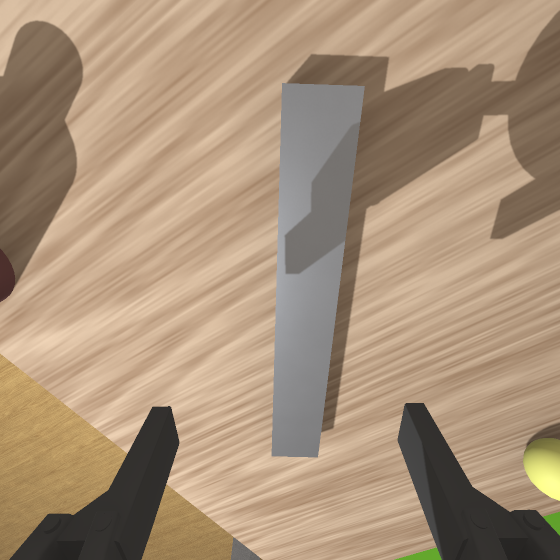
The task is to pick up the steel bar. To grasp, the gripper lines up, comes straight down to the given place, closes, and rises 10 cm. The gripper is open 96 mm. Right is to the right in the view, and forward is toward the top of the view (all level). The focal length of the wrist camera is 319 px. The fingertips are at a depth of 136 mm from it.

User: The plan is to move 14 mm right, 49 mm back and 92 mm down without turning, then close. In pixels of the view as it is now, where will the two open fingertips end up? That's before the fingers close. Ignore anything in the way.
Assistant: (240, 367) and (368, 365)

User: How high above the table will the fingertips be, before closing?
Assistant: 11 mm

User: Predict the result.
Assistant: It swings in the fingers, since they grip too far from its center of mass.
